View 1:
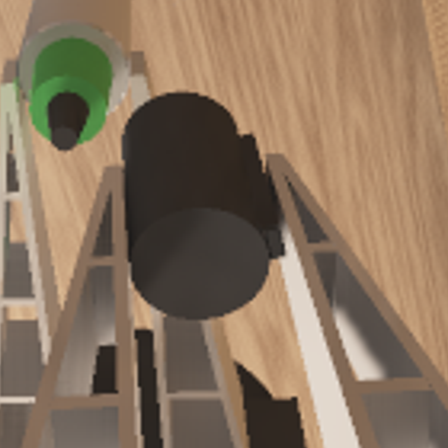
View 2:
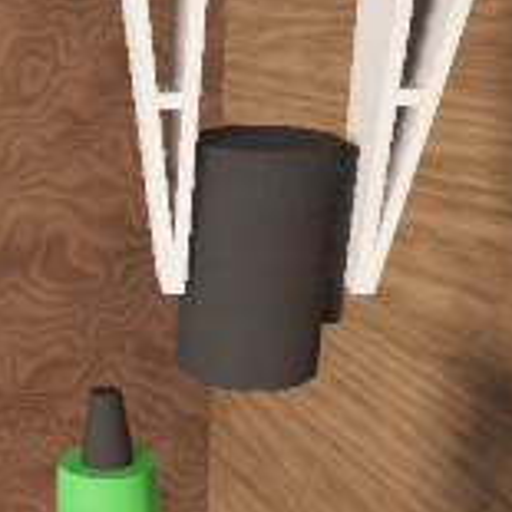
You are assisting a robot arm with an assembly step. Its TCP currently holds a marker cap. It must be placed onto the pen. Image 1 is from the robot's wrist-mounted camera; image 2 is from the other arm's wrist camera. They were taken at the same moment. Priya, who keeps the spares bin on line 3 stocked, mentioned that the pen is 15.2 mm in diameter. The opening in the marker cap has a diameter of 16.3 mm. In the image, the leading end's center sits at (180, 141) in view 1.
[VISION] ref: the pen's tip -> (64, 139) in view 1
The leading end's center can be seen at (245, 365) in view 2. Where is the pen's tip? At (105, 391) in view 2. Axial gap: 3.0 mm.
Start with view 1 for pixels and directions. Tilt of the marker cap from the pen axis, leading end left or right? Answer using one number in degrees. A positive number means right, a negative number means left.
-2.8
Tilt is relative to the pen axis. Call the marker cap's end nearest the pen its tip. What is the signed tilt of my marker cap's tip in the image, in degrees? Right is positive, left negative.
-2.8°
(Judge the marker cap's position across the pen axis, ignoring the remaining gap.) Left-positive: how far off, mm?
-19.0 mm
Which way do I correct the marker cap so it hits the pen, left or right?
left
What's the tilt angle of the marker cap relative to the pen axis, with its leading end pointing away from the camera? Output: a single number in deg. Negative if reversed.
-4.5
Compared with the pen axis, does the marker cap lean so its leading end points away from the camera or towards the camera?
Towards
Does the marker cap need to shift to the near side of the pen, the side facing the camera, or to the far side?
far
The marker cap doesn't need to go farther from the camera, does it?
Yes, it does.
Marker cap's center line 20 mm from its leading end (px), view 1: (191, 216)
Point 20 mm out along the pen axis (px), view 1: (55, 202)
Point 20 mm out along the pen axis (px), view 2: (102, 249)
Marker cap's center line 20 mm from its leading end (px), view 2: (257, 222)
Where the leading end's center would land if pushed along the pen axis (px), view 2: (244, 386)
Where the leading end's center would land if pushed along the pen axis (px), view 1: (179, 132)
